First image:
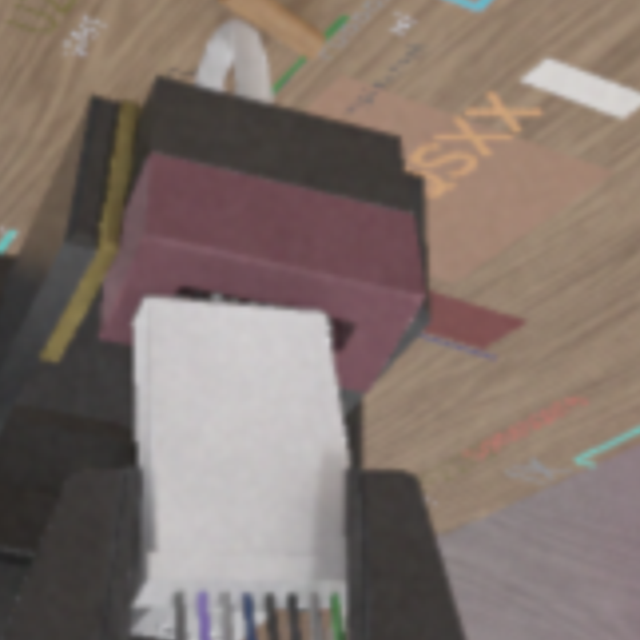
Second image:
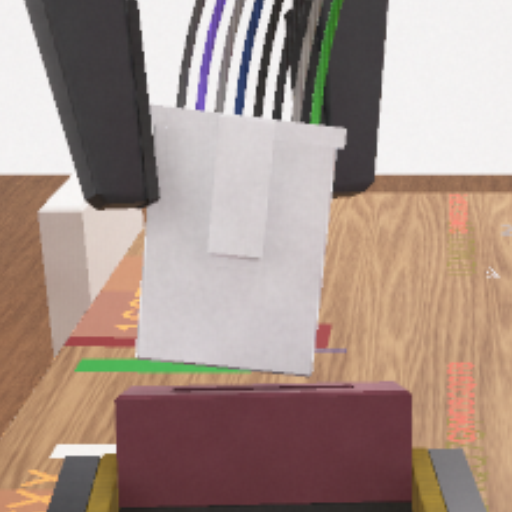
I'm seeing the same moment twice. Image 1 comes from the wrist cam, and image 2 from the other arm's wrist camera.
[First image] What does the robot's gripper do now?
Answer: Tilt the gripped part's back end 5° to the left and 7° toward the viewer, pivoting on its leading end. Move the gripped part 3 mm to the right and 4 mm away from the viewer. Then slide it straight in.
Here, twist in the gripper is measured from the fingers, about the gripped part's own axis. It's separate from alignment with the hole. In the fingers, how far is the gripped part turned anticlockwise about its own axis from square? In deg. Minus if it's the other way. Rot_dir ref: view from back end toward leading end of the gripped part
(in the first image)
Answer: -20
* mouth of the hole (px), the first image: (262, 320)
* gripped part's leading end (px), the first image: (230, 316)
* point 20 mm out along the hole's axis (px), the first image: (266, 504)
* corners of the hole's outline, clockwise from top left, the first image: (179, 284), (358, 322), (341, 354), (164, 317)
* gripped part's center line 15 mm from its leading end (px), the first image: (245, 464)
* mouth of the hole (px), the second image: (263, 388)
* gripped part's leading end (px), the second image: (224, 365)
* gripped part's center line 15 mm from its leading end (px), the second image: (237, 224)
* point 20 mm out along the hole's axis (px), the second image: (259, 196)
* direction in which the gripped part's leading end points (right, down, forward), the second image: [-0.12, 0.96, 0.25]
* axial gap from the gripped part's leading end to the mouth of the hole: 2 mm
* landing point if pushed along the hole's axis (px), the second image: (224, 387)
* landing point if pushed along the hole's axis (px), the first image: (230, 297)
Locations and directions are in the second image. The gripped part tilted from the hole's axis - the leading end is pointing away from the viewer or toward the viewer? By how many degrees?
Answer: 5° away
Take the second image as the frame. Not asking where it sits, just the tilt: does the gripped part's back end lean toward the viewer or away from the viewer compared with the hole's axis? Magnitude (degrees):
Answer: 5° toward
